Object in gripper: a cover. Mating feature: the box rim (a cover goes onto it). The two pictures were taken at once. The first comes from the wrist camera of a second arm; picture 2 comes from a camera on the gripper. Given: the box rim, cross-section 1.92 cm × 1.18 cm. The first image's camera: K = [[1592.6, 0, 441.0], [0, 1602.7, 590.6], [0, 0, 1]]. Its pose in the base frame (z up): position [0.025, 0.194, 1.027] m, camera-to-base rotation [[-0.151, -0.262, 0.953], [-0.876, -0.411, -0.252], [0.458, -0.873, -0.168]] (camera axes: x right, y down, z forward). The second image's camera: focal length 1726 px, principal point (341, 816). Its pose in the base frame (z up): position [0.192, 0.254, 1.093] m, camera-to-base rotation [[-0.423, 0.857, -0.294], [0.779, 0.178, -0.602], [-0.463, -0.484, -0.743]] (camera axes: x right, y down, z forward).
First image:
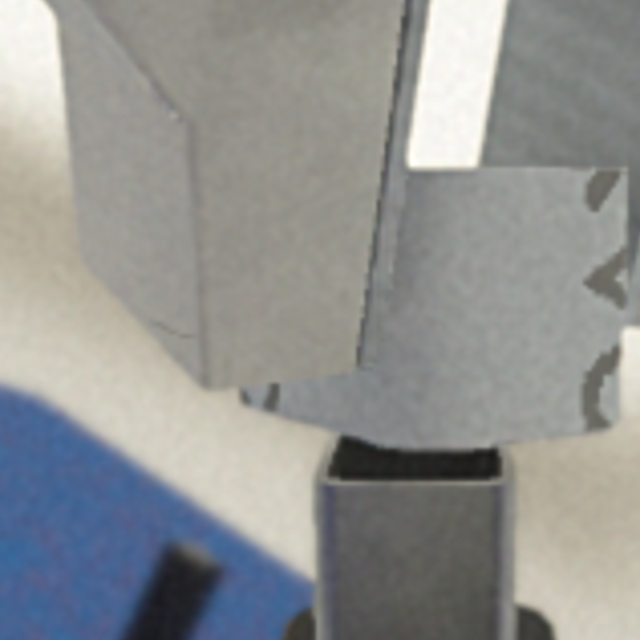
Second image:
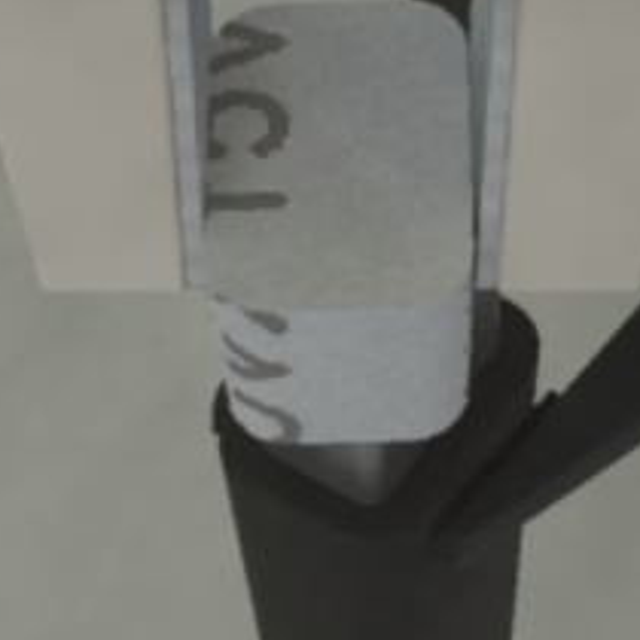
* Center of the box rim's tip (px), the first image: (417, 453)
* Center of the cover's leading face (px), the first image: (421, 414)
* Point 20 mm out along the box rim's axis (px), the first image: (415, 113)
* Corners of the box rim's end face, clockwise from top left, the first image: (332, 427), (506, 427), (519, 484), (309, 484)
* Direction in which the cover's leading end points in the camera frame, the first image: [0.00, 0.96, 0.27]
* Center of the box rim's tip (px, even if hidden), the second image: (375, 287)
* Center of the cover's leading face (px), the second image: (348, 298)
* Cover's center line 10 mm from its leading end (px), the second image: (341, 203)
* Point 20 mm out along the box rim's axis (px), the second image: (364, 84)
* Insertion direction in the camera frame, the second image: [0.05, 0.35, 0.94]
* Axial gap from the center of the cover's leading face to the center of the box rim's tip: 0.2 cm
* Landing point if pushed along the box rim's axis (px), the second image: (349, 314)
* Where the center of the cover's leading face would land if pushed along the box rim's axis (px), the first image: (421, 444)
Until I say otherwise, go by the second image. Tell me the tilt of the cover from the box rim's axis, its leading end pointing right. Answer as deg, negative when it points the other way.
0
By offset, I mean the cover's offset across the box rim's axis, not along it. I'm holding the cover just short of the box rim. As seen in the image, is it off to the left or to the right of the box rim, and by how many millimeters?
To the left, 2 mm
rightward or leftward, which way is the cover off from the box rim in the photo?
leftward
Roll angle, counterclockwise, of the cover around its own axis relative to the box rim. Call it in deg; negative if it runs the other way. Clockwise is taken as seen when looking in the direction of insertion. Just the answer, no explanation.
34
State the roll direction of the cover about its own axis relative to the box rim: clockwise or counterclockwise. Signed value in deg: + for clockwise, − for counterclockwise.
-34
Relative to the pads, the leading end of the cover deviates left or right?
Right
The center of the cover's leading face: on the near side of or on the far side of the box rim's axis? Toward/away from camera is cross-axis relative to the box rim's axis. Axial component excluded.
Near side
